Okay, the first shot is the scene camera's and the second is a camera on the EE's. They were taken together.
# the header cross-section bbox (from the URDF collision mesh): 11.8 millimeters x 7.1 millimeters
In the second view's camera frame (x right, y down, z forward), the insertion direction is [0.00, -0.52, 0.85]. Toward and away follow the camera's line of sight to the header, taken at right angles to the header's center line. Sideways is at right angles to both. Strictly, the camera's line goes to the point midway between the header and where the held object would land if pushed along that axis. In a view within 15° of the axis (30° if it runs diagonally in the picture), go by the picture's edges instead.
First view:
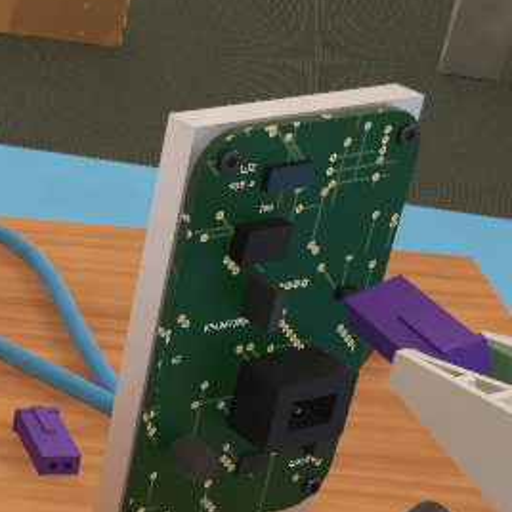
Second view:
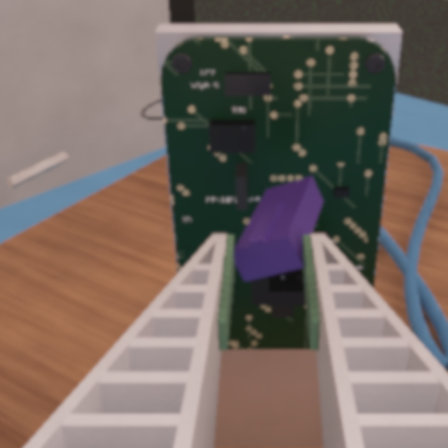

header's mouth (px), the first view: [312, 412]

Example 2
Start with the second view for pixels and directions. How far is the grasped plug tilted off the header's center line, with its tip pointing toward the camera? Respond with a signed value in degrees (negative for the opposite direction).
0

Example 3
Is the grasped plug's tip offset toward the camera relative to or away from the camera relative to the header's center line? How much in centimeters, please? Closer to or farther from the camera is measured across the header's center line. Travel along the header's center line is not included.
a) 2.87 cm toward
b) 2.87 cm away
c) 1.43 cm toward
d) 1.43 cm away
a

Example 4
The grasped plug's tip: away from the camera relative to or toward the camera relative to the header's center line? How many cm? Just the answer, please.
2.87 cm toward

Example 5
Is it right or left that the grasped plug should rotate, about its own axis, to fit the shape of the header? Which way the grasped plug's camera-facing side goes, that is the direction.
right

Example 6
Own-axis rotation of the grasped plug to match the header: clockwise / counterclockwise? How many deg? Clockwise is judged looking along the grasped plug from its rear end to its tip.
25° clockwise
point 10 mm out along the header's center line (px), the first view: [348, 436]
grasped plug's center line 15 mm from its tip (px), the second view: [279, 228]
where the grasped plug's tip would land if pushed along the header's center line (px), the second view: [294, 180]
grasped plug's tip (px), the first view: [373, 299]
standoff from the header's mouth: 0.70 cm
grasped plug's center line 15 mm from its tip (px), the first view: [417, 337]
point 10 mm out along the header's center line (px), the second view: [292, 304]
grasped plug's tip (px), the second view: [295, 194]

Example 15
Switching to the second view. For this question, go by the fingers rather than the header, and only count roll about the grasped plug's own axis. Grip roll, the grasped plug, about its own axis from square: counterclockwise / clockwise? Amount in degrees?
25° counterclockwise
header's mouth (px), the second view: [291, 280]
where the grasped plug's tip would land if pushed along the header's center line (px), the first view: [346, 284]

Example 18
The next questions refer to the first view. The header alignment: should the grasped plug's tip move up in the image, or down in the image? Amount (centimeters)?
2.46 cm down

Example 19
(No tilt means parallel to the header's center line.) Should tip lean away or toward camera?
toward

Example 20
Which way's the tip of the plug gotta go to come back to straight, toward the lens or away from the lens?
Toward
